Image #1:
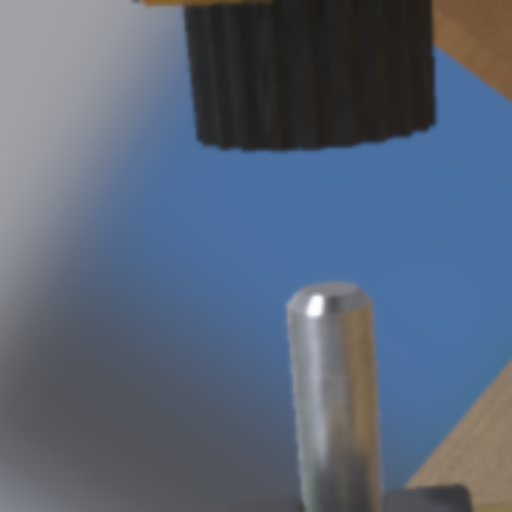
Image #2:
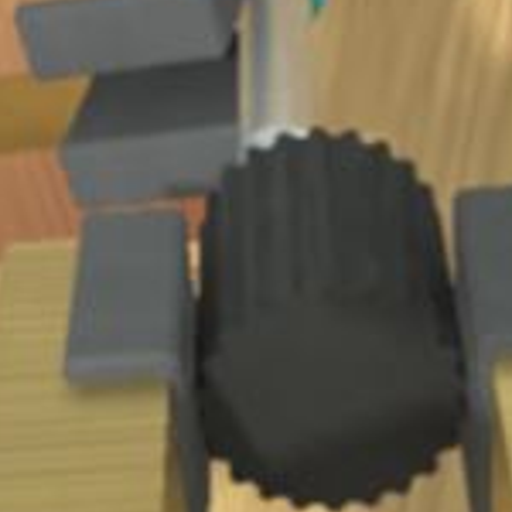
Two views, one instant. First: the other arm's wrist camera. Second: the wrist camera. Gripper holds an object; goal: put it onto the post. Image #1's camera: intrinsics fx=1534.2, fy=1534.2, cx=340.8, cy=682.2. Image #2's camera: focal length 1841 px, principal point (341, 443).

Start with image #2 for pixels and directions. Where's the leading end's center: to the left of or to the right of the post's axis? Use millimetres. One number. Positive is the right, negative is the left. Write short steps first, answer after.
Leading end at (320, 235), post at (281, 169)
Gap along the axis ≈ 10.6 mm
Pushed straight on, it lands at (315, 162)
Its miss has a component of 34.9 px to the right
Scale that way ≈ 13.43 px/mm
Offset = 34.9 / 13.43 = 2.6 mm
Answer: 2.6

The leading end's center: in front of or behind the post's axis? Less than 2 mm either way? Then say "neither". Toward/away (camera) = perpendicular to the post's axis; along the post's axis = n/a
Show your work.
Image #2: leading end at (320, 235), post at (281, 169)
Image #1: leading end at (316, 130), post at (328, 289)
Let g be the gap along the axis, d the offset away from image #2's camera, and s the offset to the right in image #2
s ≈ 2.6 mm
In image #2 it looks 4.7 mm out along the axis: 0.48 g + 0.88 d - 0.02 s = 4.7
In image #1 it looks 10.9 mm out along the axis: 0.97 g - 0.04 d + 0.23 s = 10.9
Solving: g = 10.6 mm, d = -0.4 mm
Answer: neither
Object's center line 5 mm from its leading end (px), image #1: (311, 55)
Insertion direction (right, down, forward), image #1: [0.07, 0.88, 0.47]
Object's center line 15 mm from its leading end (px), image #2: (328, 357)
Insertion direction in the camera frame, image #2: [-0.04, -0.60, 0.80]
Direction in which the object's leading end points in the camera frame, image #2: [-0.04, -0.60, 0.80]
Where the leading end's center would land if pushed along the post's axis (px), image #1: (327, 280)

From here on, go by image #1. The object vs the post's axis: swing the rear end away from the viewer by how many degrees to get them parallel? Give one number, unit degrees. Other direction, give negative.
0
